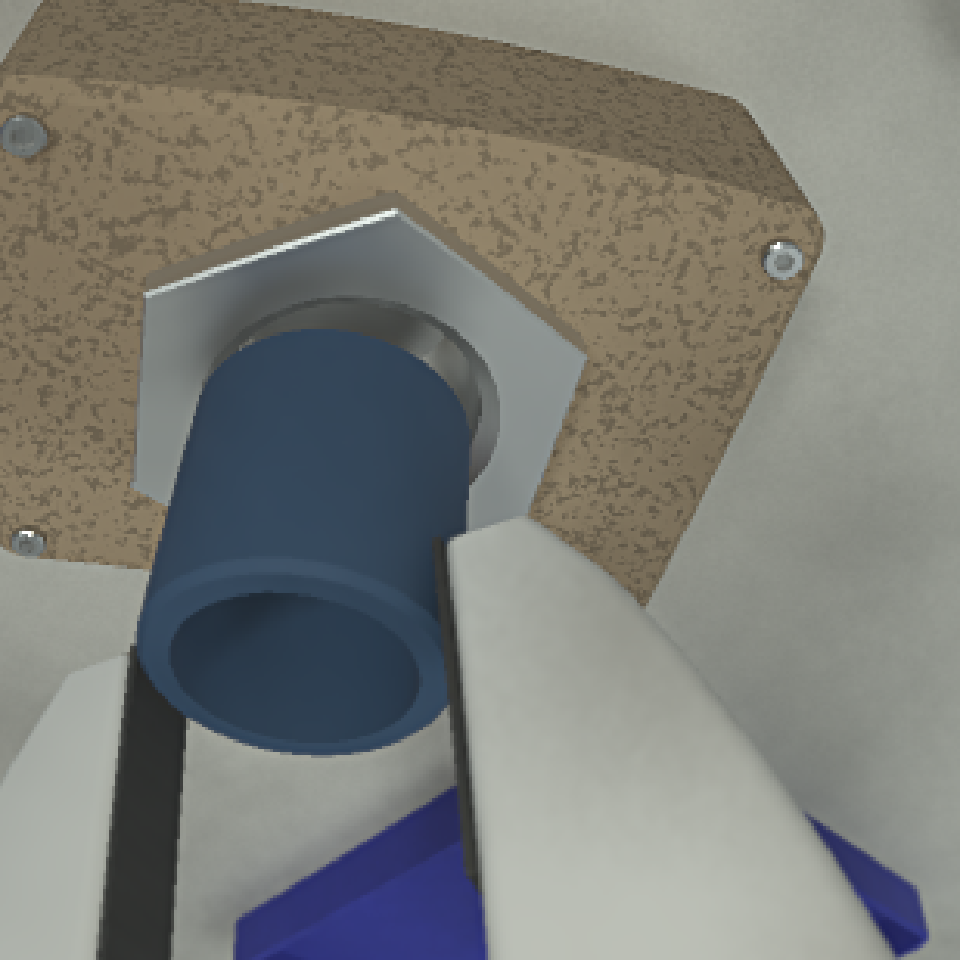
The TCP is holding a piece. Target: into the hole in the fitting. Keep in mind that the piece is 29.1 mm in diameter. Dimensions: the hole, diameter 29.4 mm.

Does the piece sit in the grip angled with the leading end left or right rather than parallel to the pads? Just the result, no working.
right
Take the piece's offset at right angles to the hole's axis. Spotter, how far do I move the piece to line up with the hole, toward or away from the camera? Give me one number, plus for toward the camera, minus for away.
-2.3 mm
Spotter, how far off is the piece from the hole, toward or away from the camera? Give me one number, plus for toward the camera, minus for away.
+2.3 mm
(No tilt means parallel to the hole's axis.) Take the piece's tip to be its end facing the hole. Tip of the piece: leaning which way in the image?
Right
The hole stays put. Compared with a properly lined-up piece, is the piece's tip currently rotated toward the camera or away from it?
The tip is rotated 4° toward the camera.
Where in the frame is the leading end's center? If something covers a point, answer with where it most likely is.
(331, 438)
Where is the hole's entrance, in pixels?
(349, 424)
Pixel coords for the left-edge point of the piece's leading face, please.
(195, 430)
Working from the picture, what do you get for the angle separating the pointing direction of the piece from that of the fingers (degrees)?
9°
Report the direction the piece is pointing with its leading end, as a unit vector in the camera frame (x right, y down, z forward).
[0.13, -0.82, 0.55]
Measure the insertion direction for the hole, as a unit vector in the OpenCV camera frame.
[0.02, -0.79, 0.61]
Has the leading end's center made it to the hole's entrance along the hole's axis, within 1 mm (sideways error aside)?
no
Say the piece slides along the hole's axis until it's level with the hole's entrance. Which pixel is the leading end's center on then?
(332, 408)
